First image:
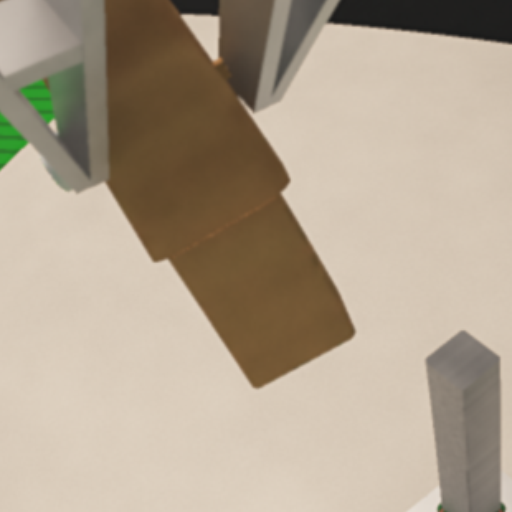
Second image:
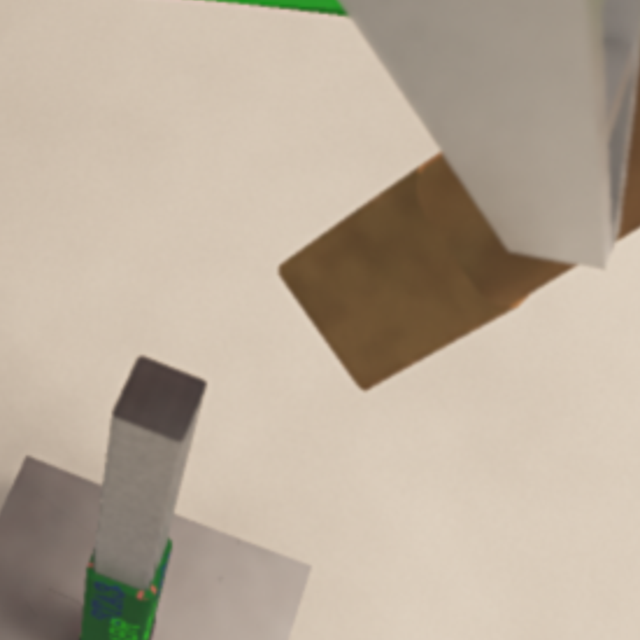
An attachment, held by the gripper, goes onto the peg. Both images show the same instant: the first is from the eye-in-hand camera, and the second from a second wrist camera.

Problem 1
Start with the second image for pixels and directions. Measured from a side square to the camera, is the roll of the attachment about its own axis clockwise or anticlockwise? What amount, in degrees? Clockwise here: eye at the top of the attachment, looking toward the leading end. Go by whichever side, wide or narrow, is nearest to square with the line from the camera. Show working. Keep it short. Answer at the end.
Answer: Across its leading end, its midline runs from (314,239) to (399,360)
Square to the camera, that would run from (317,237) to (396,363)
So it's rolled about 4° anticlockwise
Final answer: anticlockwise, 4°
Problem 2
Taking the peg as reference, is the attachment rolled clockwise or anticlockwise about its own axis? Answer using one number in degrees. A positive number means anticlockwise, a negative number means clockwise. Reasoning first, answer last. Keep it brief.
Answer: Across its leading end, its midline runs from (314,239) to (399,360)
Matched to the peg, that would run from (301,256) to (410,342)
So it's rolled about 23° clockwise
Final answer: -23
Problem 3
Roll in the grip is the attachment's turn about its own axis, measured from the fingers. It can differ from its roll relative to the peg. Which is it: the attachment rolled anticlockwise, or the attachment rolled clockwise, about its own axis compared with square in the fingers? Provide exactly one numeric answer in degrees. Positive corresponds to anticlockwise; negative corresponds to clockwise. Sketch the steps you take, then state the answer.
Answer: Across its leading end, its midline runs from (314,239) to (399,360)
Square in the fingers, that would run from (300,259) to (411,339)
So it's rolled about 27° clockwise
Final answer: -27
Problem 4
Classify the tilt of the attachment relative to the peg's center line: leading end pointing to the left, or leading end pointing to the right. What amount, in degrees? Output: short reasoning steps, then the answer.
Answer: Leading end at (357,300)
10 mm back along its center line: (436,250)
If it were straight, that would be at (389,228)
The difference has a component of 52.5 px to the right
At about 12.55 px/mm, that's 52.5 / 12.55 = 4.2 mm
Its top leans asin(4.2 / 10) = 25° that way, so its leading end points to the left
Final answer: left, 25°
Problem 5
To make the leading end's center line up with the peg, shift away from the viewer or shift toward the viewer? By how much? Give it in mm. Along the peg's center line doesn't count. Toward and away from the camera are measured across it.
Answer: toward, 12.3 mm
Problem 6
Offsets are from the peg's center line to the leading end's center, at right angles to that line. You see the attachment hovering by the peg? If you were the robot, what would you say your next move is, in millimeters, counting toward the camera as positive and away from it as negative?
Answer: +12.3 mm
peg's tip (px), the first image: (462,359)
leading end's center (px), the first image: (299,339)
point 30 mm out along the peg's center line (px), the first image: (439,141)
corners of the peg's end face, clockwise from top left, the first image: (423,360), (462,328), (502,358), (461,391)
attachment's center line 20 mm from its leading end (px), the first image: (206,190)
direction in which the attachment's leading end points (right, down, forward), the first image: [0.53, 0.76, 0.37]
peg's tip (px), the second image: (160,398)
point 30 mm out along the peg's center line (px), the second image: (216,155)
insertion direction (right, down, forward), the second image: [-0.40, 0.45, 0.80]
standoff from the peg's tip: 4.7 mm
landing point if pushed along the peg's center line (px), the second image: (343,330)
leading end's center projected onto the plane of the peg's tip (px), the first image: (307,366)
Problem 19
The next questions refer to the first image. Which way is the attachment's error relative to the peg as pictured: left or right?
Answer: Left
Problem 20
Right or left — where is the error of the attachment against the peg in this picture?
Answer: Left
